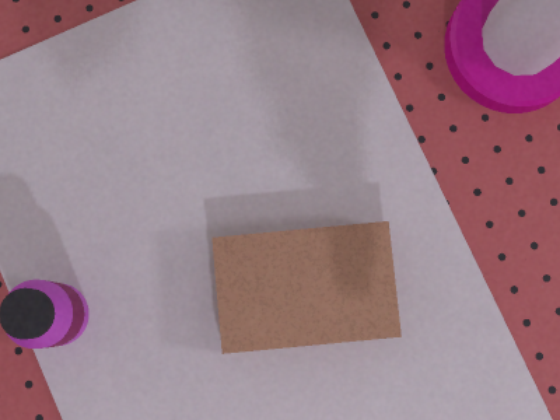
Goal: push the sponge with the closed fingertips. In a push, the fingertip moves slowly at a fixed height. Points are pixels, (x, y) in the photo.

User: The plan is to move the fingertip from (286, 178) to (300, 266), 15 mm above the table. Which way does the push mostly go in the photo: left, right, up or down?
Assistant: down

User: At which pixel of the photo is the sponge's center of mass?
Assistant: (305, 287)

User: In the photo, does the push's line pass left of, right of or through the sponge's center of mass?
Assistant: Through it

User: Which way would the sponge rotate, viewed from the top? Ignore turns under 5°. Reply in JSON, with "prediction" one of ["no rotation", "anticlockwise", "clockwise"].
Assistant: {"prediction": "no rotation"}
